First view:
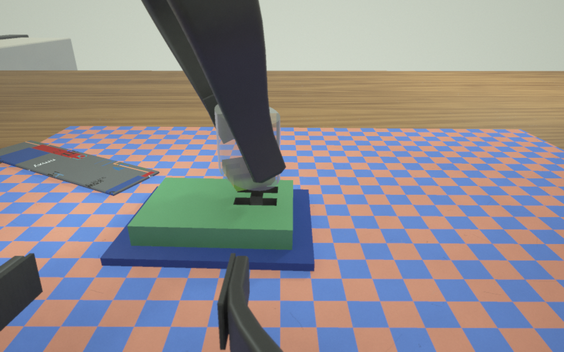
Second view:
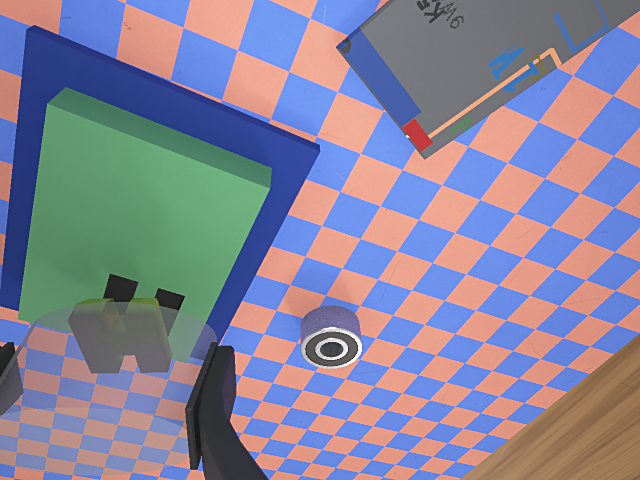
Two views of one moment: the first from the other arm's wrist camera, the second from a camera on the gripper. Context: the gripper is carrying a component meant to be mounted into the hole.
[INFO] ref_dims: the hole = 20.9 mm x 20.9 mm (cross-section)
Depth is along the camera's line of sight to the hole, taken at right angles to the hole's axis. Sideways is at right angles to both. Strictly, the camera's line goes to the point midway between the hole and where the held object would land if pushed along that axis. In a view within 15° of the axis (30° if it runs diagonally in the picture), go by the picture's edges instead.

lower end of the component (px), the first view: x=248, y=181
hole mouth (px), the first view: x=256, y=195
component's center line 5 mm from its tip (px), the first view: x=248, y=171
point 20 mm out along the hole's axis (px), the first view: x=256, y=158
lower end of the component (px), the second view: x=130, y=321
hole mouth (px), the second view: x=139, y=309
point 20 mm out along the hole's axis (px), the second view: x=119, y=366
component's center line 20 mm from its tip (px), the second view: x=106, y=384
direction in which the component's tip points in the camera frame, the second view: [-0.02, -0.61, 0.80]
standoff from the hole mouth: 0.0083 m
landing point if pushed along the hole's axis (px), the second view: x=138, y=299
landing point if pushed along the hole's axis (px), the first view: x=248, y=196
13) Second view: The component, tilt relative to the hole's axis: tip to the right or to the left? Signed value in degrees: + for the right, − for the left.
0
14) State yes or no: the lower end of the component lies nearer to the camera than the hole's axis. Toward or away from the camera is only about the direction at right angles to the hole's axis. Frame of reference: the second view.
yes
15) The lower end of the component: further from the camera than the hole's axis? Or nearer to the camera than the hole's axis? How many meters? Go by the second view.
nearer, 0.0039 m
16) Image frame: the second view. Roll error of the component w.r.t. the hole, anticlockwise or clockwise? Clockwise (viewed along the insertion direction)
anticlockwise
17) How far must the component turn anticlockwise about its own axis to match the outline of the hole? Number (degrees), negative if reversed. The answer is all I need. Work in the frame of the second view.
-25
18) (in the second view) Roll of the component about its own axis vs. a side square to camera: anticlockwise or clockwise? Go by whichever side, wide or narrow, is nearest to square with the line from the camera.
anticlockwise
